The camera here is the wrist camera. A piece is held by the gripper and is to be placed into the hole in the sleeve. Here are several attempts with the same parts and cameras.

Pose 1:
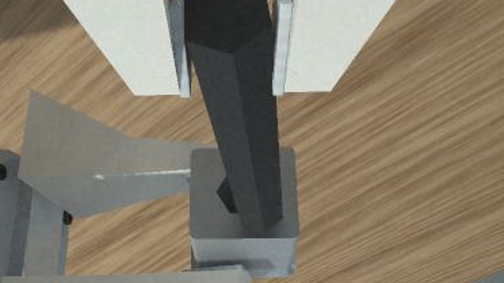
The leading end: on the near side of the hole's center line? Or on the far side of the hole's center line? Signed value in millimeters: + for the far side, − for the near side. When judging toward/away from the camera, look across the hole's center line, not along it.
-5.5

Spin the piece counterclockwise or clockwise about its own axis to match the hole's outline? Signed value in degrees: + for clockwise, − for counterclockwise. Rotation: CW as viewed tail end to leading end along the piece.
-22

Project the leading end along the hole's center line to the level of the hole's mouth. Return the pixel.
[260, 212]

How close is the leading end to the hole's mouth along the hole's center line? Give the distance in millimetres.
1.4 mm

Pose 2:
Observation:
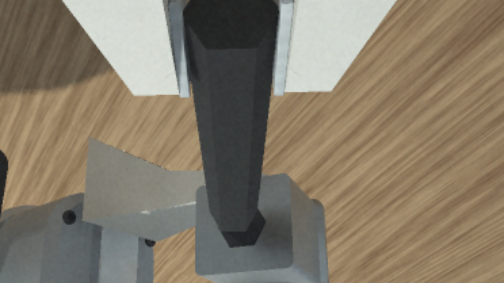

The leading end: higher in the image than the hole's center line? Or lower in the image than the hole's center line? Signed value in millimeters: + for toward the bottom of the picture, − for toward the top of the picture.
-0.3

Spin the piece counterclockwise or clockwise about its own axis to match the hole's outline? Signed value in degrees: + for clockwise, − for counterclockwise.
0

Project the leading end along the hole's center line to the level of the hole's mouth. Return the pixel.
[248, 222]

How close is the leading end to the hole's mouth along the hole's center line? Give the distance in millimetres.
9.9 mm

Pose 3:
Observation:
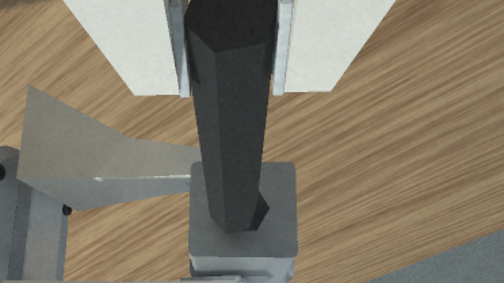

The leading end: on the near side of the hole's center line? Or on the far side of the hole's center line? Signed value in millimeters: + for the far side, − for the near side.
-1.8

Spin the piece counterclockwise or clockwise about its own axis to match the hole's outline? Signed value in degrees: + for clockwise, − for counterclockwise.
12

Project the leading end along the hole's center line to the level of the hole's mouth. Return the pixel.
[233, 214]

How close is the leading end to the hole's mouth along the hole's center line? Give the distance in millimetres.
2.9 mm
